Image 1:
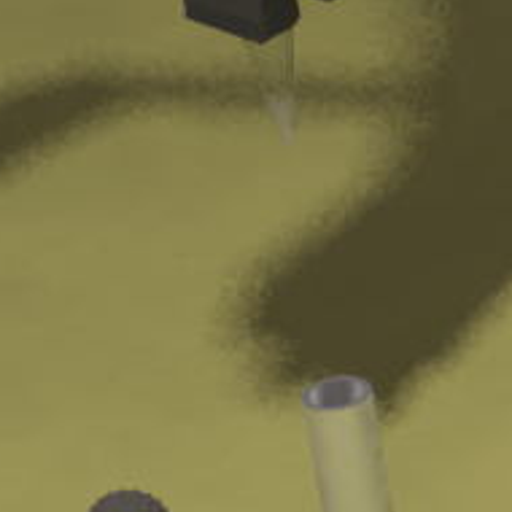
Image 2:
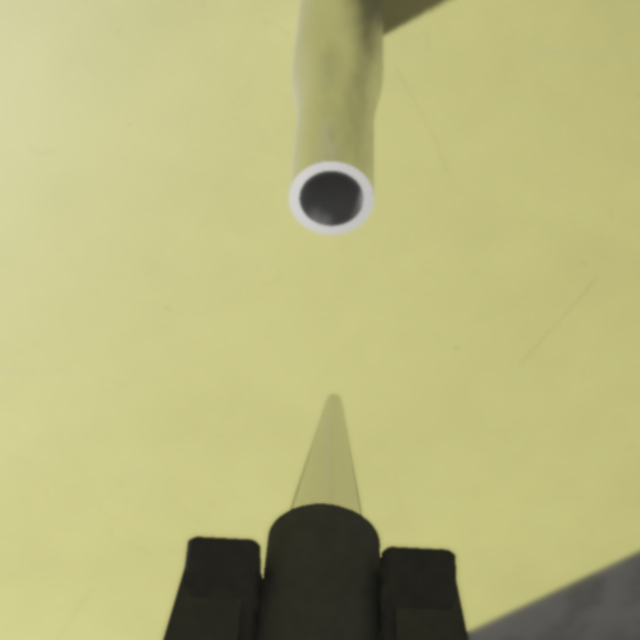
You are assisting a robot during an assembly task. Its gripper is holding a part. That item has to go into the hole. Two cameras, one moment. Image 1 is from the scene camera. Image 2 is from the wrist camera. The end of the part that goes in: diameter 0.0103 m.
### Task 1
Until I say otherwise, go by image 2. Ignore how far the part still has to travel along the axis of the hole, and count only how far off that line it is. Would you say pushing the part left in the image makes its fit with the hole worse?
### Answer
No
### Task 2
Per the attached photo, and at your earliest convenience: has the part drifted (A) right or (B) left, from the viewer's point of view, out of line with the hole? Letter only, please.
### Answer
A
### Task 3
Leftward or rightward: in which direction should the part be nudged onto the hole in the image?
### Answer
Leftward
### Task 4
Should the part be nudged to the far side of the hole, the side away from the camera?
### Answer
Yes
